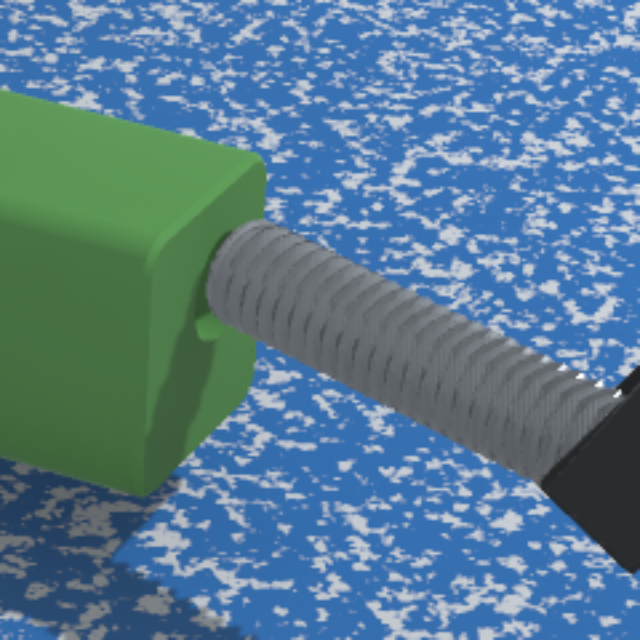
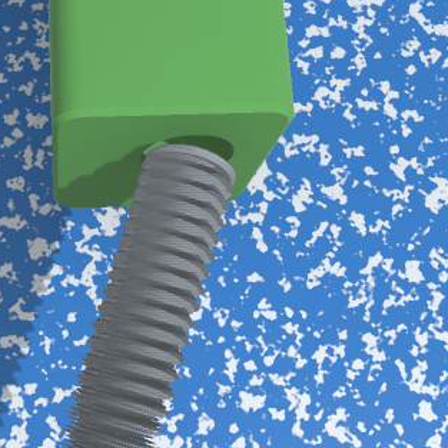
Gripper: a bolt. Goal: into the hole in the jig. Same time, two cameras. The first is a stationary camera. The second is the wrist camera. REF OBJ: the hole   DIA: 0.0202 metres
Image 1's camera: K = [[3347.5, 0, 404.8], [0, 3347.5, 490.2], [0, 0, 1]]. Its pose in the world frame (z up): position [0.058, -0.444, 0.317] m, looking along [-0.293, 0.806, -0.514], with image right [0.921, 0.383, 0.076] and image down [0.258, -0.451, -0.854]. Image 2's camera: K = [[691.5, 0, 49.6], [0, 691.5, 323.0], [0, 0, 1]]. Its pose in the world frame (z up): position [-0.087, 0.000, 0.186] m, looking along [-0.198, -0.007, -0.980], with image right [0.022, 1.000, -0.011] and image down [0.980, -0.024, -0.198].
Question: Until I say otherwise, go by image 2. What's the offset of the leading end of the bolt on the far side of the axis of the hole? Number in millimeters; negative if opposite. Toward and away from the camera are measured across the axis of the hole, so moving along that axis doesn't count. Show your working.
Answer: Image 2: tip at (190,165), hole at (186,156)
Image 1: tip at (243,269), hole at (220,286)
Let g be the gap along the axis, d the offset away from image 2's camera, and s the offset to the right in image 2
s ≈ 0.7 mm
In image 2 it looks 2.0 mm out along the axis: 0.91 g + 0.41 d = 2.0
In image 1 it looks -3.8 mm across the axis (down is positive): 0.75 d - 0.67 s = -3.8
Solving: g = 4.2 mm, d = -4.4 mm
Final answer: -4.4
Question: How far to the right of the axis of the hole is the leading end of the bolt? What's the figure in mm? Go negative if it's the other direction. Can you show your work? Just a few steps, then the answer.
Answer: Tip at (190,165), hole at (186,156)
Gap along the axis ≈ 4.2 mm
Pushed straight in, it lands at (189,147)
Its miss has a component of 3.6 px to the right
Scale that way ≈ 4.77 px/mm
Offset = 3.6 / 4.77 = 0.8 mm
Final answer: 0.8
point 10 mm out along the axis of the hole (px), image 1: (272,300)
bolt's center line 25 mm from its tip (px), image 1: (349,323)
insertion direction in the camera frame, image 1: [-0.92, -0.26, 0.29]
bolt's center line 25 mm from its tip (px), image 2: (157,275)
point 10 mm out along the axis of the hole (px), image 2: (189,199)
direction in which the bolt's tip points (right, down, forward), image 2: [0.30, -0.94, 0.18]
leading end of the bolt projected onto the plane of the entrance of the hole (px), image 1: (221,264)
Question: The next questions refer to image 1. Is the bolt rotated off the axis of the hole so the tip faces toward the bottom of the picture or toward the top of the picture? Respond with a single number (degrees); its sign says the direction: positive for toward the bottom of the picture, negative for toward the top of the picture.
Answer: -10
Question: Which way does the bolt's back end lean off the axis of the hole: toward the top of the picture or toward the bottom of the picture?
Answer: down
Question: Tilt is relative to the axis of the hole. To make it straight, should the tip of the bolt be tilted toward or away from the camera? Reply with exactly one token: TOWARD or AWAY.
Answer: TOWARD
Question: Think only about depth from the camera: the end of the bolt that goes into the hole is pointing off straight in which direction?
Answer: Away from the camera
